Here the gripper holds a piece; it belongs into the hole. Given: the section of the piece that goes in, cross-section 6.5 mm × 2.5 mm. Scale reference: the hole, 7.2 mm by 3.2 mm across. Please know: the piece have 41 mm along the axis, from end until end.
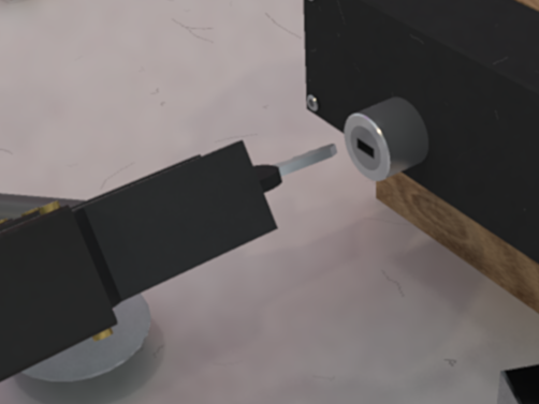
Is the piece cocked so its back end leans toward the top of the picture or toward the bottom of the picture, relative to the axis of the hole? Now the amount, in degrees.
Up, 2°
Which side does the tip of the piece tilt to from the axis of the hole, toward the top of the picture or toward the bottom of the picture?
Down
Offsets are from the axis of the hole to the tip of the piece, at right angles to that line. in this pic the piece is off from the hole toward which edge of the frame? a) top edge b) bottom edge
a
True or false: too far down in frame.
False
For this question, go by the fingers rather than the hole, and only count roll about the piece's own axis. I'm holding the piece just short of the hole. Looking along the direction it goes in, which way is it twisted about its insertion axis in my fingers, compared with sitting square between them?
Clockwise
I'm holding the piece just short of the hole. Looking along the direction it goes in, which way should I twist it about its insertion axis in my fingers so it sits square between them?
Counterclockwise
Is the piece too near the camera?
No
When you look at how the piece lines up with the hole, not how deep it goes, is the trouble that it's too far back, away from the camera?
Yes
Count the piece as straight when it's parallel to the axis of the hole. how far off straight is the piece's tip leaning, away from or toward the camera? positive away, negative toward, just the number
-3°
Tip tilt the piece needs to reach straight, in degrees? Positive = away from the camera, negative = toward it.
+3°
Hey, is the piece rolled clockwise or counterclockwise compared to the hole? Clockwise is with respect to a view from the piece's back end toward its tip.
Counterclockwise
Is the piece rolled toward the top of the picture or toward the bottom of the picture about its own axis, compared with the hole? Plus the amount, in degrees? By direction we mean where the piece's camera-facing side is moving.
Up, 25°
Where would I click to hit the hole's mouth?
[365, 148]
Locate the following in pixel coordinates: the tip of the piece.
[334, 148]
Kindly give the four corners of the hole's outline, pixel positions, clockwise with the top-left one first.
[356, 137], [374, 148], [374, 159], [356, 147]
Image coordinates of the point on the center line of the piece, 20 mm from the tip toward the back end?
[270, 172]
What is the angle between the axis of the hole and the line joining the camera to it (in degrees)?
58°
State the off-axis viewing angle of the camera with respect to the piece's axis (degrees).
62°
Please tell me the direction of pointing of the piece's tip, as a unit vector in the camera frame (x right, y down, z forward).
[0.86, -0.34, 0.37]
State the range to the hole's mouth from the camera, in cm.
29.8 cm
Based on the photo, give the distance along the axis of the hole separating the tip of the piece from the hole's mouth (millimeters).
4.4 mm
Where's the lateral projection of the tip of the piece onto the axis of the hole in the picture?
[352, 153]
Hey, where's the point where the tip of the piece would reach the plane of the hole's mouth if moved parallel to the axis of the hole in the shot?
[347, 142]
